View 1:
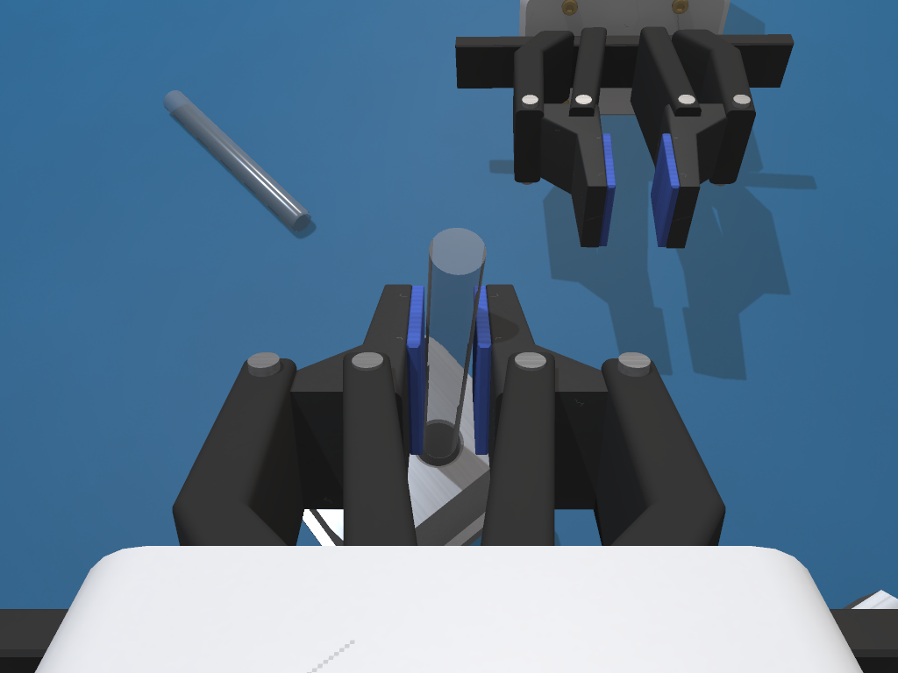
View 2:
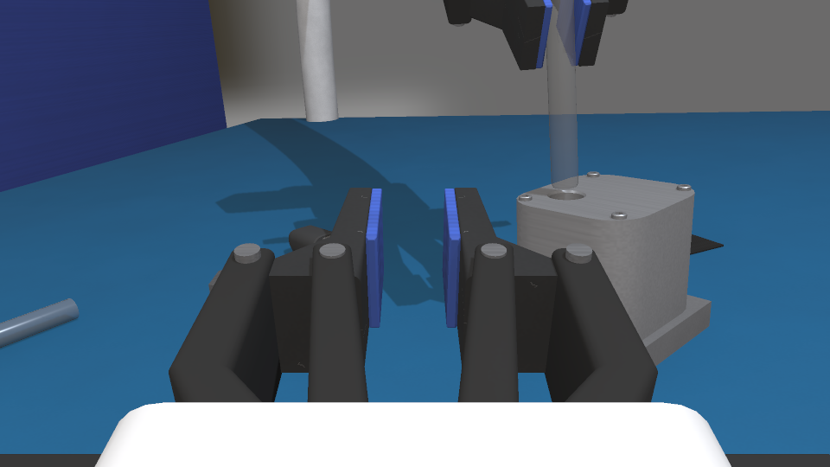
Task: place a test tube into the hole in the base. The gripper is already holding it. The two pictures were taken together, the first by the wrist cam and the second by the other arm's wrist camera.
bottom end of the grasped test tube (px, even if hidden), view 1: (439, 442)
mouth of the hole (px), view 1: (438, 443)
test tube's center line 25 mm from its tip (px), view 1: (443, 400)
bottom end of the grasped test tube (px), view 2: (564, 185)
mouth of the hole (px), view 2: (566, 195)
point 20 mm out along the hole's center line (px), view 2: (567, 134)
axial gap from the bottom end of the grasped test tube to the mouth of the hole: 2.9 mm
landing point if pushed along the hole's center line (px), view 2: (564, 194)
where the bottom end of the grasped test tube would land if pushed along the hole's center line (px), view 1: (439, 446)
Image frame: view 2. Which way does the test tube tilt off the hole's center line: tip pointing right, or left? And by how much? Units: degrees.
2° right
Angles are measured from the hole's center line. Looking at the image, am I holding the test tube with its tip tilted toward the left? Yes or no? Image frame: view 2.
No
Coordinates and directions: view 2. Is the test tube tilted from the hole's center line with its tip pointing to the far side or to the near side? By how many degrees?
1° to the far side
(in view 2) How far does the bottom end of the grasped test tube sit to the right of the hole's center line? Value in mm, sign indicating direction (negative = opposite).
-0.5
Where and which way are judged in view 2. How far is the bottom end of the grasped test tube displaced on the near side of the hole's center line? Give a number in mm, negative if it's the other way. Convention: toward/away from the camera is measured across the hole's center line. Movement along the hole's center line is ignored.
-0.8
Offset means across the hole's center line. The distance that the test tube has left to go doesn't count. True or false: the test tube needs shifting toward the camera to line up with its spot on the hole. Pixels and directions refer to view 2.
True
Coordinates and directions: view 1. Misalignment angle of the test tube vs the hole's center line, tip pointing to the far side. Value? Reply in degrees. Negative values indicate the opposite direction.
0
